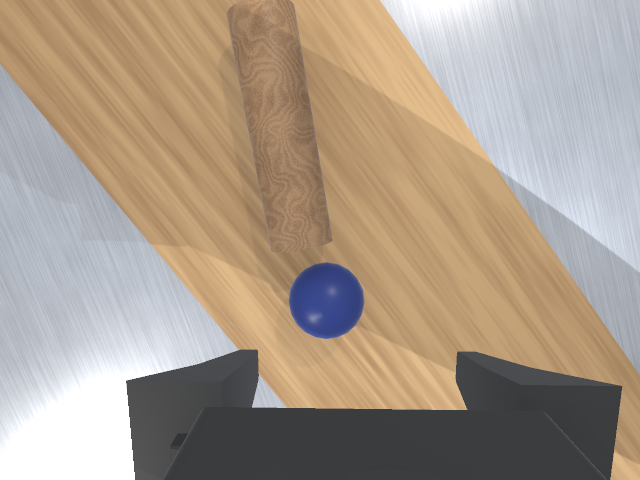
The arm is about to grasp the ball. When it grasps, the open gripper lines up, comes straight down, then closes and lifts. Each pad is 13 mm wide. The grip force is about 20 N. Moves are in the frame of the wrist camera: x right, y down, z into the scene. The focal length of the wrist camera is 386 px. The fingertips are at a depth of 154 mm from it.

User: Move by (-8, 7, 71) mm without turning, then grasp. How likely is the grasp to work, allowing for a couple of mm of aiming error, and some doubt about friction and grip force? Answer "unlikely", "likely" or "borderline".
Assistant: unlikely

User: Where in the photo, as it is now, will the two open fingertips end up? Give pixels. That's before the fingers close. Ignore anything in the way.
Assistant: (264, 337) and (399, 338)

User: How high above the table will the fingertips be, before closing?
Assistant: 37 mm
